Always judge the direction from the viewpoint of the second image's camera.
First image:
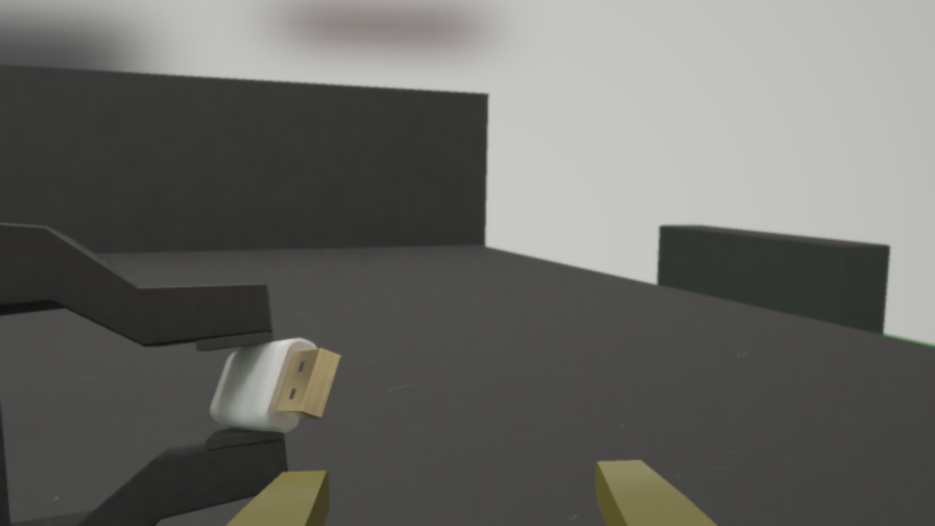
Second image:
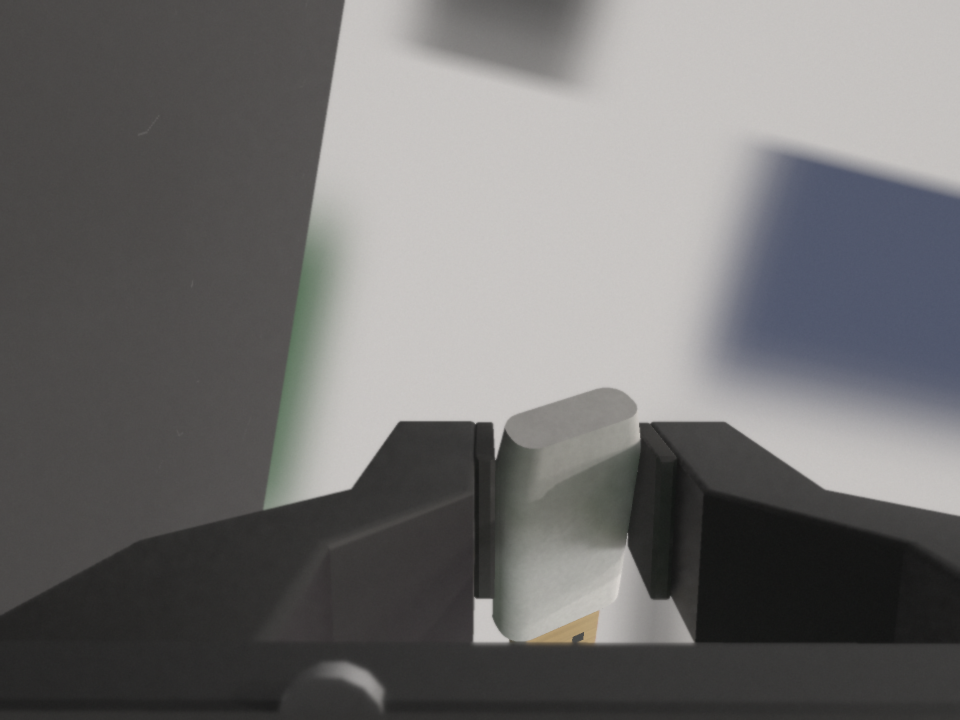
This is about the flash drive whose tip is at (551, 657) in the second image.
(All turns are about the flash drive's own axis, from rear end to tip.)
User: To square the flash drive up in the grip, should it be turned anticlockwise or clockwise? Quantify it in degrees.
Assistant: 26° clockwise

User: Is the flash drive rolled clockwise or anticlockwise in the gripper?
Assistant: Anticlockwise
